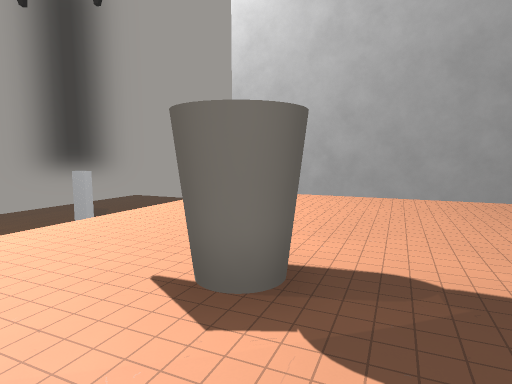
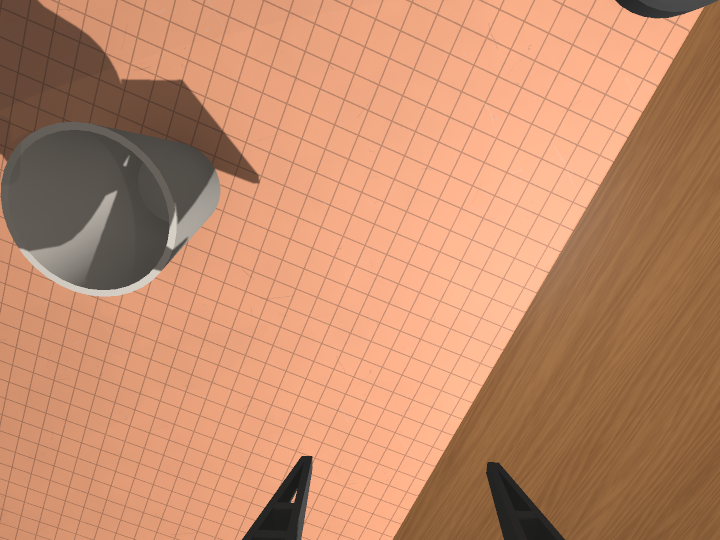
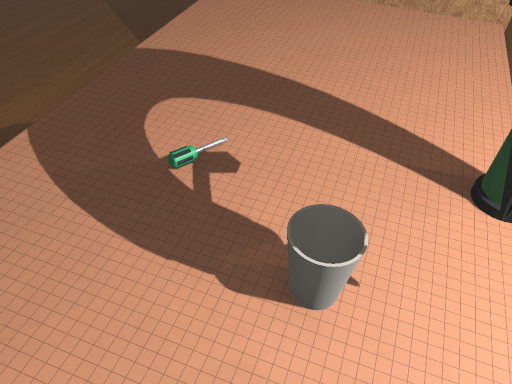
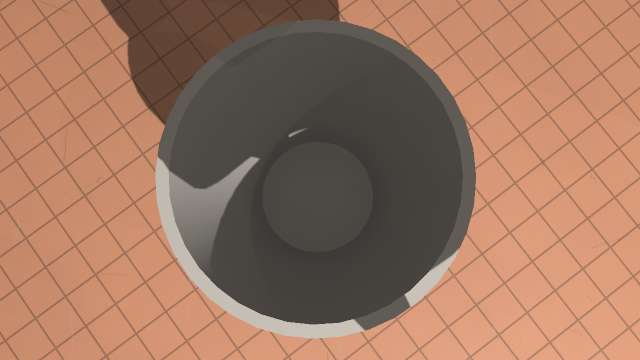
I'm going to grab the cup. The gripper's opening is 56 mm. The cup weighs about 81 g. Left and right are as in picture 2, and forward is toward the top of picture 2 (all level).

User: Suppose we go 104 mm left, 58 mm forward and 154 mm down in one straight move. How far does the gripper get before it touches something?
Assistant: About 136 mm
